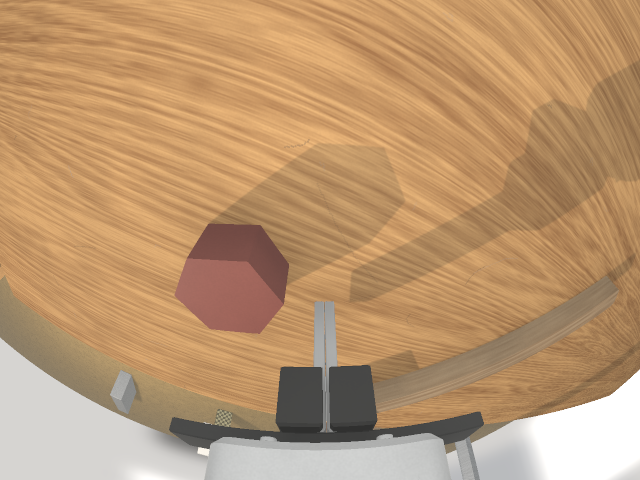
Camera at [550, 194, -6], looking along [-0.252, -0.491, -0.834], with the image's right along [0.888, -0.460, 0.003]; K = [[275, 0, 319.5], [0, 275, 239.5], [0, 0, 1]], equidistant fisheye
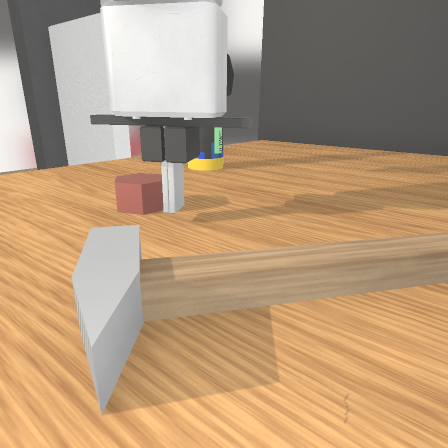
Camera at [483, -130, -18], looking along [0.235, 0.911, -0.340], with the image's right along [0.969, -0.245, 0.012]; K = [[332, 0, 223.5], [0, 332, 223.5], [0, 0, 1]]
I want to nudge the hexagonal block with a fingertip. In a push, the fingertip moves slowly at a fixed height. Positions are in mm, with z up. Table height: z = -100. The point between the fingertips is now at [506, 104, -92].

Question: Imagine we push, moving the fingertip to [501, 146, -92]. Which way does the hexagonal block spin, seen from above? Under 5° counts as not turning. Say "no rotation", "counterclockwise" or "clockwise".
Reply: counterclockwise

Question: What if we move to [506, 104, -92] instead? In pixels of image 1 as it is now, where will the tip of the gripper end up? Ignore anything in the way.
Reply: [325, 315]

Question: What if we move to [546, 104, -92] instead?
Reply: [403, 285]

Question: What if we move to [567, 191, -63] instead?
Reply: [401, 61]
